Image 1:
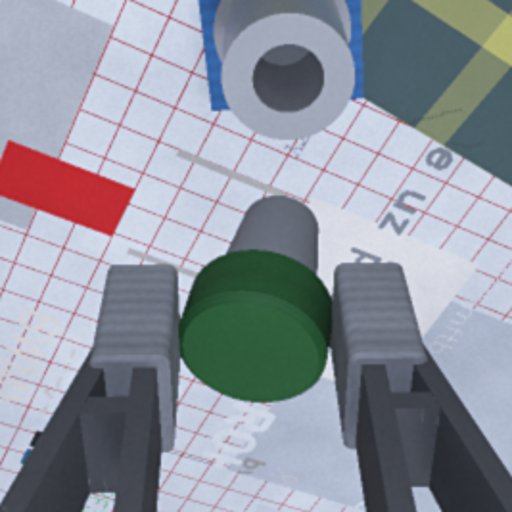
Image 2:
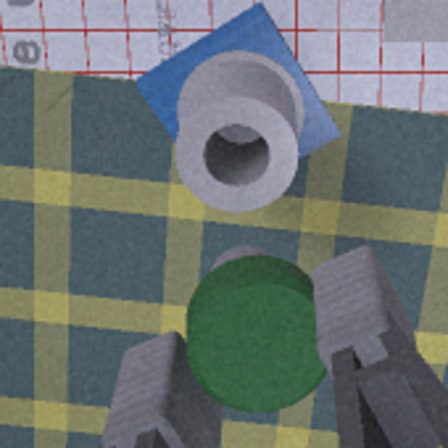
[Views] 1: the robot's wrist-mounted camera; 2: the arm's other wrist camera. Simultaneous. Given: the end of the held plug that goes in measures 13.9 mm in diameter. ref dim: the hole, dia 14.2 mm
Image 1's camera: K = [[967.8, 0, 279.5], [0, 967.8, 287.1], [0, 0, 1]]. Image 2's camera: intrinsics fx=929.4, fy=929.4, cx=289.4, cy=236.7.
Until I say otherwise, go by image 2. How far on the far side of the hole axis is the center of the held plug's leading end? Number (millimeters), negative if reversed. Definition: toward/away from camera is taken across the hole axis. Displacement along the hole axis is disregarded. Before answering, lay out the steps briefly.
Image 2: tip at (245, 280), hole at (236, 155)
Image 1: tip at (280, 227), hole at (288, 79)
Let g be the gap along the axis, d the offset away from image 2's camera, and s the offset to the right in image 2
s ≈ 3.3 mm
In image 2 it looks 19.2 mm out along the axis: 0.37 g + 0.93 d - 0.02 s = 19.2
In image 1 it looks 21.0 mm out along the axis: 0.37 g - 0.71 d - 0.59 s = 21.0
Solving: g = 57.7 mm, d = -2.2 mm
So: -2.2
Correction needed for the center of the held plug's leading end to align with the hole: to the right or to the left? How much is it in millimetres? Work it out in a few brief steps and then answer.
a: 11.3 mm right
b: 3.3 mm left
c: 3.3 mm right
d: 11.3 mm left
Tip at (245, 280), hole at (236, 155)
Gap along the axis ≈ 57.7 mm
Pushed straight in, it lands at (252, 147)
Its miss has a component of 15.5 px to the right
Scale that way ≈ 4.71 px/mm
Offset = 15.5 / 4.71 = 3.3 mm
So: b
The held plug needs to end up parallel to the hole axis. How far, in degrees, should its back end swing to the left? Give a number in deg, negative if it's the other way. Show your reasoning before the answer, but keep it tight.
Tip at (245, 280)
20 mm back along its center line: (257, 326)
If it were straight, that would be at (241, 351)
The difference has a component of 13.9 px to the right
At about 7.32 px/mm, that's 13.9 / 7.32 = 1.9 mm
Its back end leans asin(1.9 / 20) = 5° that way, so its tip points to the left
So: 5
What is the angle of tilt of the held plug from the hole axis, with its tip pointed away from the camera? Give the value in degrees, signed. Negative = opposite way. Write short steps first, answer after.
If it were straight, the held plug would be seen about 29° from end-on
It's seen about 19° from end-on
Its back end leans 29 - 19 = 10° nearer to the camera, so its tip points further from the camera
So: 10
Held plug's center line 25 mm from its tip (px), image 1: (253, 342)
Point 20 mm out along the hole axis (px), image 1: (293, 120)
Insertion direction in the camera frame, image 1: [-0.04, -0.56, 0.83]
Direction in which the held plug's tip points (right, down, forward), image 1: [0.14, -0.64, 0.76]
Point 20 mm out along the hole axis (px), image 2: (233, 193)
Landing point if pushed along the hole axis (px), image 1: (268, 79)
